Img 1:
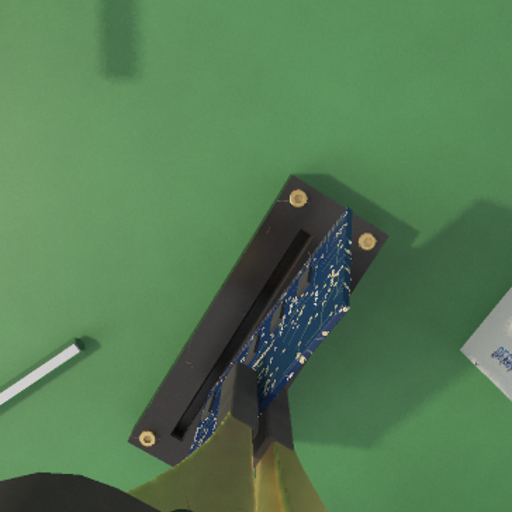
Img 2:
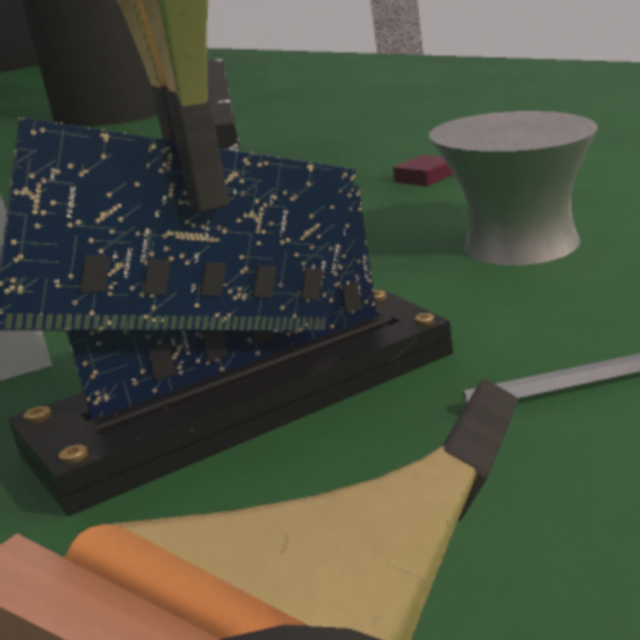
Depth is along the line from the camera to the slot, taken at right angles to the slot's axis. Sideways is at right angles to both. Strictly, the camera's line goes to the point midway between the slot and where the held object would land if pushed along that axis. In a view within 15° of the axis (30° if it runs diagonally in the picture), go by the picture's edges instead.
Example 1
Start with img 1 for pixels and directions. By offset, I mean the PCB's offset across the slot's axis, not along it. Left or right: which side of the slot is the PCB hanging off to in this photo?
right
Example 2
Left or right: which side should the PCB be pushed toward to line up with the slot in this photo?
left
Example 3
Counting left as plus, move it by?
10.5 mm
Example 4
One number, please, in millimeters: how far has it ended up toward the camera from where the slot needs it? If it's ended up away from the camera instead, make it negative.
+14.8 mm
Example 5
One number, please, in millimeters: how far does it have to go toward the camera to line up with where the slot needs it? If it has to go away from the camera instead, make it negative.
-14.8 mm
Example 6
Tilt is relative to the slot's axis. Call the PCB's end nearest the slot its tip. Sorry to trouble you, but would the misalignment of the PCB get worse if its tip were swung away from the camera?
No
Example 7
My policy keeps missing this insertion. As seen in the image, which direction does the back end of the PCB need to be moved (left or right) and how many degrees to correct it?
Right, 9 degrees
